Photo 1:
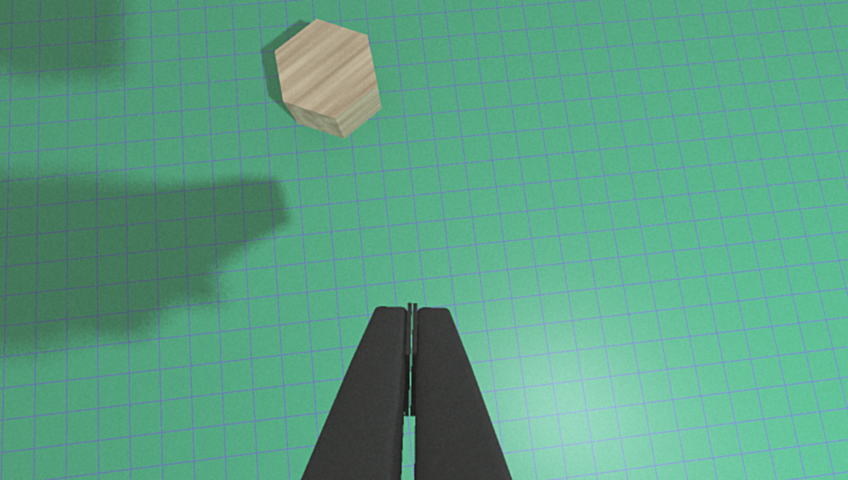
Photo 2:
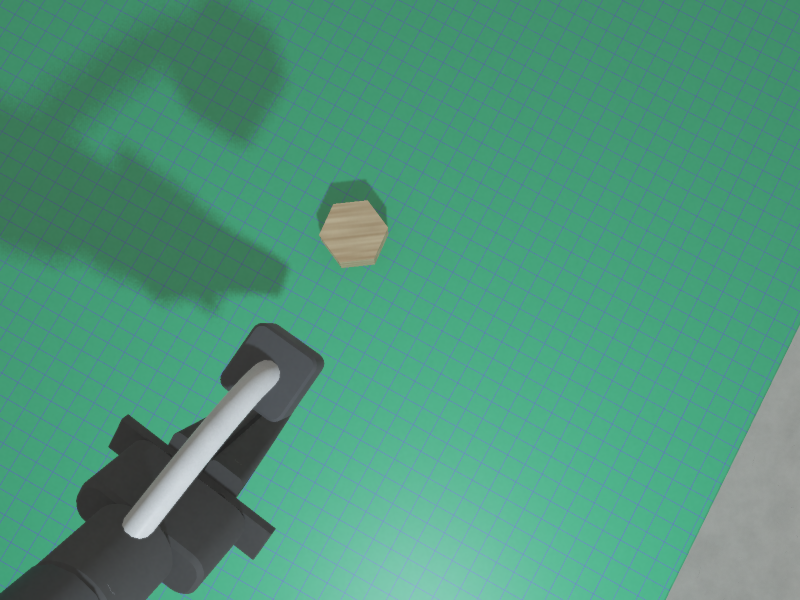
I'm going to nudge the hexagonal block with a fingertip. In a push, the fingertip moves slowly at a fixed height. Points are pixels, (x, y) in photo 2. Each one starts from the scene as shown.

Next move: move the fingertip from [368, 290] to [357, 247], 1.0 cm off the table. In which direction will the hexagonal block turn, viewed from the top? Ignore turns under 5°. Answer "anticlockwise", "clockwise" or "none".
none

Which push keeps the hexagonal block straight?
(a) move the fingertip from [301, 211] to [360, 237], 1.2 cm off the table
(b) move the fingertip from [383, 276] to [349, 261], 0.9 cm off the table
(a)
